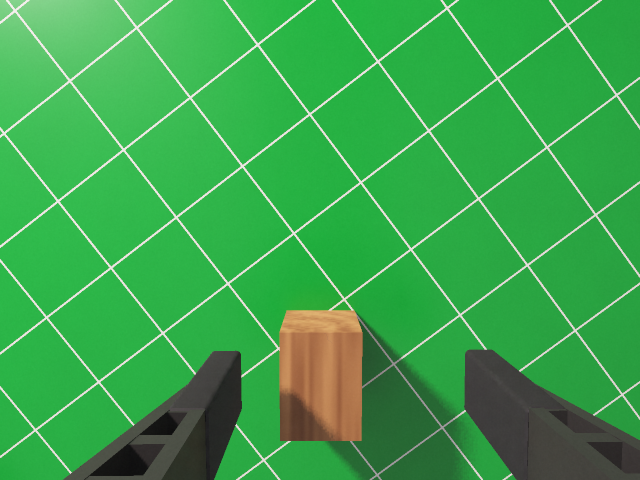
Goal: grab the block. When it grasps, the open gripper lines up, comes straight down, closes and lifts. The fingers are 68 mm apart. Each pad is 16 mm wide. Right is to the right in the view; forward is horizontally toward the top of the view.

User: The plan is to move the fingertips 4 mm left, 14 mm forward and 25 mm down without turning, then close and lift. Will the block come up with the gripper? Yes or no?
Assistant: Yes

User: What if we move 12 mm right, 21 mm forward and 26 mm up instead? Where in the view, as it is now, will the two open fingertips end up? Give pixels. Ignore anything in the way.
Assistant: (271, 339) and (549, 338)

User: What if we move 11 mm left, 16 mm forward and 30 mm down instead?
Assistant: (225, 308) and (408, 308)
